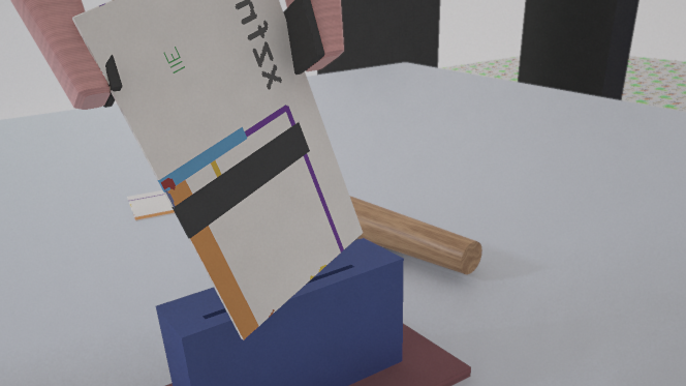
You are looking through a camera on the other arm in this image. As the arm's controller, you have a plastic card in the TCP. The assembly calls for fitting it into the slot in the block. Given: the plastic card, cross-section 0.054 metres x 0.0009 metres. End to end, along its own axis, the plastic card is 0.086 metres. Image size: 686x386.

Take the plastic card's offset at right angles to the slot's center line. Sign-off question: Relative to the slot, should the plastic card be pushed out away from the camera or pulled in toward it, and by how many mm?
Out away from the camera, 13.7 mm

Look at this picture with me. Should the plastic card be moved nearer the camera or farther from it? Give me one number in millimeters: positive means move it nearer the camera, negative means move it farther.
-13.7 mm

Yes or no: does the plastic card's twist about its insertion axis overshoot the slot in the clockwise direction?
No

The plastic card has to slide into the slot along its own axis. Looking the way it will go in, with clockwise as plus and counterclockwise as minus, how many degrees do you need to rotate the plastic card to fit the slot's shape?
+14°

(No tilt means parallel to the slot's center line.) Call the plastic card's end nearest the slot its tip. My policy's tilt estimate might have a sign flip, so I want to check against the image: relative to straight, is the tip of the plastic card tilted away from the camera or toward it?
The tip is tilted away from the camera.

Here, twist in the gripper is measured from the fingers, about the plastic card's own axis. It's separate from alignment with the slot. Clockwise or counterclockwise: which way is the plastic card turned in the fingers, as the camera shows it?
counterclockwise

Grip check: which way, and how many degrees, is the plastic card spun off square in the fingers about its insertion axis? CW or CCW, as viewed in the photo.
CCW 13°

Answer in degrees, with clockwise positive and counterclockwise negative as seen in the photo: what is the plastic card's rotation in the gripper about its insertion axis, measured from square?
-13°

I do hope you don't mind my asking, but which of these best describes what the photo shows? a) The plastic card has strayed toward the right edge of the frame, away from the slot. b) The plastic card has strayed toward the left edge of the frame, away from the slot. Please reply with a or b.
a

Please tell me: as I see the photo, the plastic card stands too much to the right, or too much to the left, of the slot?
Too much to the right

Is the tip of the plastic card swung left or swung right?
It's swung right.

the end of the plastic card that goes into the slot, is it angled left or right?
right
